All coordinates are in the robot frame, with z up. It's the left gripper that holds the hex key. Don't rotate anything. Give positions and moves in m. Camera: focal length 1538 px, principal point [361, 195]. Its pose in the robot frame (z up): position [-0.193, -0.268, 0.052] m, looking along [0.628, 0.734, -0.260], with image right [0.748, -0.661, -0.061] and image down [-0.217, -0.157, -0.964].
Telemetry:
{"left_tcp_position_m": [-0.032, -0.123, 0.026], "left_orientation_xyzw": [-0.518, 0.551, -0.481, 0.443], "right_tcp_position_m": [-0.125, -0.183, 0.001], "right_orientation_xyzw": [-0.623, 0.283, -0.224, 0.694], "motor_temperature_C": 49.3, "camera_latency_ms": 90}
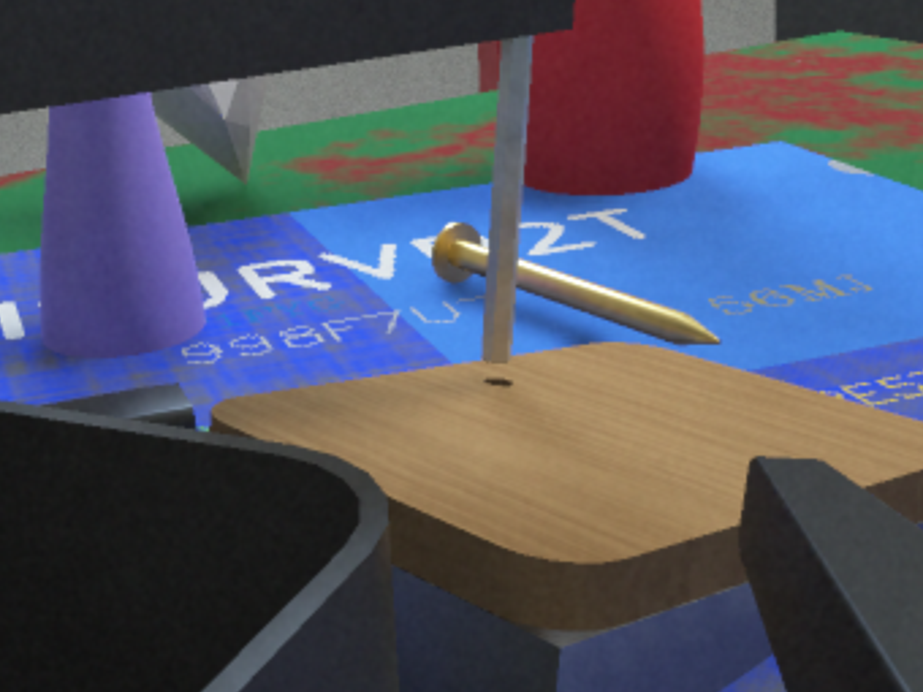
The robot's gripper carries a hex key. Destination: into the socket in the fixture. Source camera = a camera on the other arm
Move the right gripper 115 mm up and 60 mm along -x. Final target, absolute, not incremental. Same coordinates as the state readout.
[-0.185, -0.183, 0.116]
